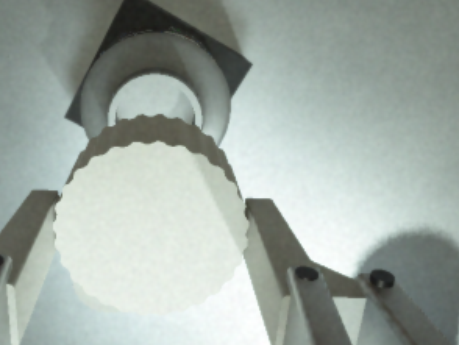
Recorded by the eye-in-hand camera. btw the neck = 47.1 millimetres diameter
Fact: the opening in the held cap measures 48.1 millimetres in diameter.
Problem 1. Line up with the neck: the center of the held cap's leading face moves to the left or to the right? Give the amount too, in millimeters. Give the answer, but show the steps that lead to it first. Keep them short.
Leading end at [152, 194], neck at [155, 121]
Gap along the axis ≈ 86.6 mm
Pushed straight on, it lands at [155, 121]
Its miss has a component of 0.0 px to the right
Scale that way ≈ 2.08 px/mm
Offset = 0.0 / 2.08 = 0.0 mm
=> 0.0 mm

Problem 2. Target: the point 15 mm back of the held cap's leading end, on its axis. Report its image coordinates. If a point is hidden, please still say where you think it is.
[151, 215]

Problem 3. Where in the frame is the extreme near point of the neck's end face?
[156, 74]

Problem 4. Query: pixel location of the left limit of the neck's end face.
[108, 119]

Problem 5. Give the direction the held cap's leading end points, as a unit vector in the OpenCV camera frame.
[0.03, -0.36, 0.93]

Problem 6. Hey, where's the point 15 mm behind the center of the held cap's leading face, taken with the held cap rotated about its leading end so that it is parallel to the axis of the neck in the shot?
[151, 214]
